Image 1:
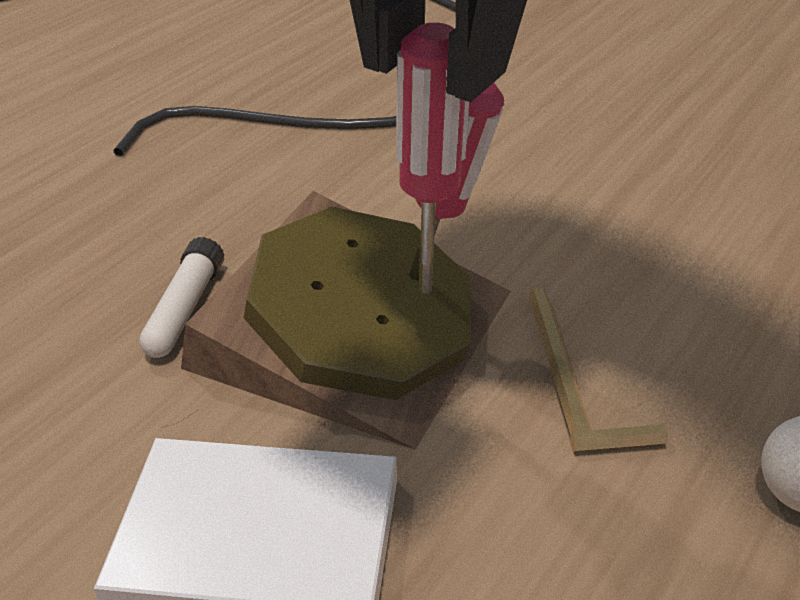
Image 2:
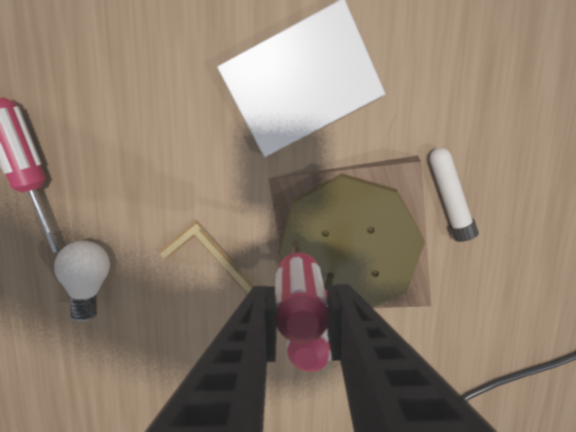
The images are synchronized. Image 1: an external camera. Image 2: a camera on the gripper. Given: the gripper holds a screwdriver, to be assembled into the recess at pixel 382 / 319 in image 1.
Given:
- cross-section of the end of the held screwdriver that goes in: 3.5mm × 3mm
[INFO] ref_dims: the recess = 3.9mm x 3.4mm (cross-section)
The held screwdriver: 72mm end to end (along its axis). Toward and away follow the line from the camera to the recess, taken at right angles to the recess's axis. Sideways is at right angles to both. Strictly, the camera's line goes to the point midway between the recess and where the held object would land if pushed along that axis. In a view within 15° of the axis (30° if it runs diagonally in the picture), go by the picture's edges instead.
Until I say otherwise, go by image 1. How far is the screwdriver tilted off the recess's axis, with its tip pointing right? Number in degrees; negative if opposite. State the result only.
13
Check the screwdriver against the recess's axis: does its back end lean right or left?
left
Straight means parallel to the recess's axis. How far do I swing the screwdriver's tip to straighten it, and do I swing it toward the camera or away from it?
2°, away from the camera
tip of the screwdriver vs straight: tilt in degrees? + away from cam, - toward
-2°
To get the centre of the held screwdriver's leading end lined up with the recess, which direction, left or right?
left
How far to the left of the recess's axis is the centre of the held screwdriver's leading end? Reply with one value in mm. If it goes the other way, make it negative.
-8.4
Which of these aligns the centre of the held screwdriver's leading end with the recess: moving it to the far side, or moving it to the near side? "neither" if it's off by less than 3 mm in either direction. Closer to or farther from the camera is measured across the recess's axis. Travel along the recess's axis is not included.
far side
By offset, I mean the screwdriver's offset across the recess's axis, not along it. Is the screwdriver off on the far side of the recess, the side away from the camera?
No
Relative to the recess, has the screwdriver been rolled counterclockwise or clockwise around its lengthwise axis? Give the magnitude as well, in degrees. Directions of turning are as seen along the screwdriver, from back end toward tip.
clockwise, 7 deg
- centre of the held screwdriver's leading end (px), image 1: (425, 290)
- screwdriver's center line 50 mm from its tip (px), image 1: (432, 123)
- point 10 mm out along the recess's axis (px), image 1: (390, 295)
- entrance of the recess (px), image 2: (325, 233)
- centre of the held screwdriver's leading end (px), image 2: (296, 243)
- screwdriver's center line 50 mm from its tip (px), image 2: (300, 290)
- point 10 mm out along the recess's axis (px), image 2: (322, 240)
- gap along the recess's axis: 21.2 mm
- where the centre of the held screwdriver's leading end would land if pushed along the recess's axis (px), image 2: (304, 228)
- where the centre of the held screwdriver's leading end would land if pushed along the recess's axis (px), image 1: (406, 342)
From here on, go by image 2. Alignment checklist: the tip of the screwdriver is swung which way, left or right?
left
